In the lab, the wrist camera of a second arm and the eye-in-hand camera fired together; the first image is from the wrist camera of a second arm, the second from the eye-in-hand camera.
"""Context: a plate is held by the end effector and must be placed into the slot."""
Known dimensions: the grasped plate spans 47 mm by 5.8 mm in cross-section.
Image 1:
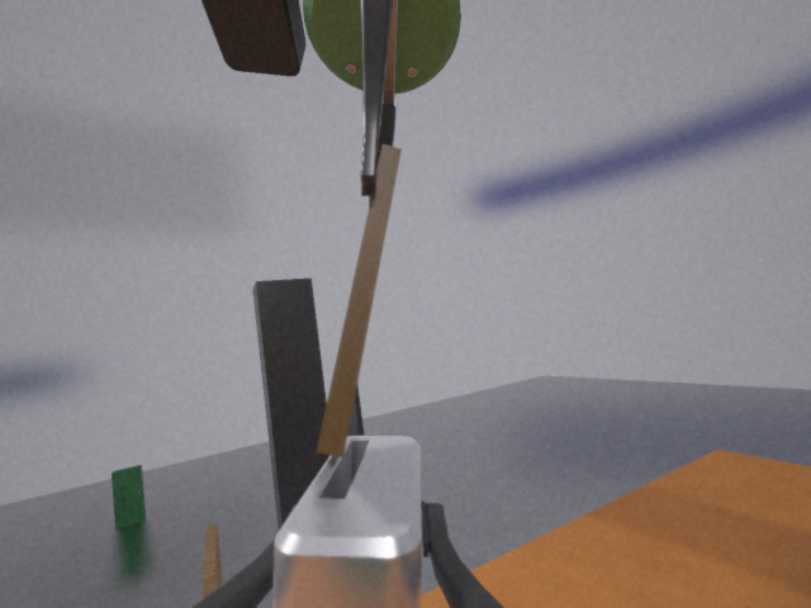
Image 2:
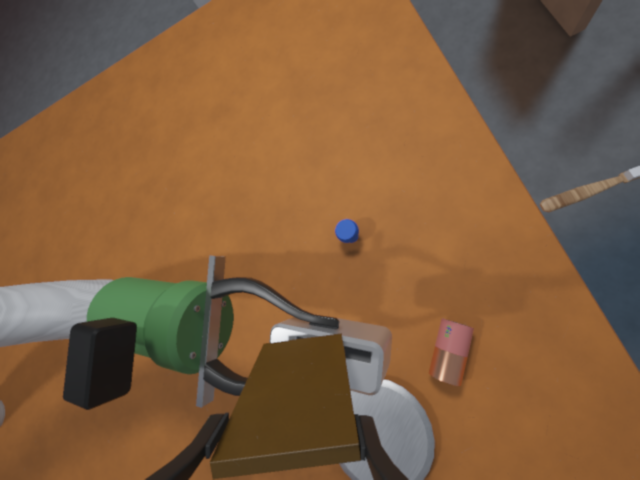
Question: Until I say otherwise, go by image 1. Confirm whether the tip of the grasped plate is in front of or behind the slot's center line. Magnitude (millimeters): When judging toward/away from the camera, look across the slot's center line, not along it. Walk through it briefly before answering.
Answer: Image 1: tip at [328, 454], slot at [348, 462]
Image 2: tip at [303, 342], slot at [331, 349]
Let g be the gap along the axis, d the offset away from image 1's camera, and s the offset to the right in image 1
s ≈ -5.9 mm
In image 1 it looks 2.3 mm out along the axis: 0.94 g + 0.33 d + 0.01 s = 2.3
In image 2 it looks 10.5 mm out along the axis: 0.4 g - 0.73 d + 0.56 s = 10.5
Solving: g = 7.7 mm, d = -14.7 mm
So: 14.7 mm in front
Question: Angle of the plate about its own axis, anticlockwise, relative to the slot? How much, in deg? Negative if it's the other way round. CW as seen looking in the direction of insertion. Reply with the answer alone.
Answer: +12
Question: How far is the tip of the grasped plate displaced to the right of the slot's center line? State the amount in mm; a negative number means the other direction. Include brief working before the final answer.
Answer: Tip at [328, 454], slot at [348, 462]
Gap along the axis ≈ 7.7 mm
Pushed straight in, it lands at [327, 483]
Its miss has a component of 21.0 px to the left
Scale that way ≈ 3.54 px/mm
Offset = 21.0 / 3.54 = 5.9 mm
So: -5.9
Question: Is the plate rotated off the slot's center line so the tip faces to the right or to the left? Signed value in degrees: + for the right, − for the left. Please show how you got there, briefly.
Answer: Tip at [328, 454]
50 mm back along its center line: [362, 286]
If it were straight, that would be at [330, 269]
The difference has a component of 32.4 px to the right
At about 3.4 px/mm, that's 32.4 / 3.4 = 9.5 mm
Its rear end leans asin(9.5 / 50) = 11° that way, so its tip points to the left
So: -11
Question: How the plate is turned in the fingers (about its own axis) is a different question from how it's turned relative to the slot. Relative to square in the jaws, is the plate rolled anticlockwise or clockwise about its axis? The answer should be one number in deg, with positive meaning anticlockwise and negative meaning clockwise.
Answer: +8
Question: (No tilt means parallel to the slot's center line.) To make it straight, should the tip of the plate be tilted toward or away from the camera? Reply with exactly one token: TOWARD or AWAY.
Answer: AWAY
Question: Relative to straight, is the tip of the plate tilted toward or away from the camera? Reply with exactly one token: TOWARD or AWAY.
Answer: TOWARD
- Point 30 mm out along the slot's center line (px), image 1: [349, 364]
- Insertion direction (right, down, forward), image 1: [0.00, 1.00, -0.06]
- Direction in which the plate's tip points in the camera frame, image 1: [-0.14, 0.91, -0.39]
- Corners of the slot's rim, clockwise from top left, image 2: [296, 336], [371, 352], [370, 363], [295, 347]
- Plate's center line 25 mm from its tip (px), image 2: [300, 363]
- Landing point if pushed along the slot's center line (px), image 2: [308, 339]
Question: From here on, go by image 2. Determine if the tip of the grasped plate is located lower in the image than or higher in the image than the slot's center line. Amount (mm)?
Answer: 4.5 mm higher
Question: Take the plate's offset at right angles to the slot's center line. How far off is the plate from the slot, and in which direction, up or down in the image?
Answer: 4.5 mm up
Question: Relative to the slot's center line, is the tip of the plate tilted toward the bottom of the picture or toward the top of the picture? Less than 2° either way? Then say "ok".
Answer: Up
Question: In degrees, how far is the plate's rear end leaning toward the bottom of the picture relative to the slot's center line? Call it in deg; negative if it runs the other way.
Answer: +9
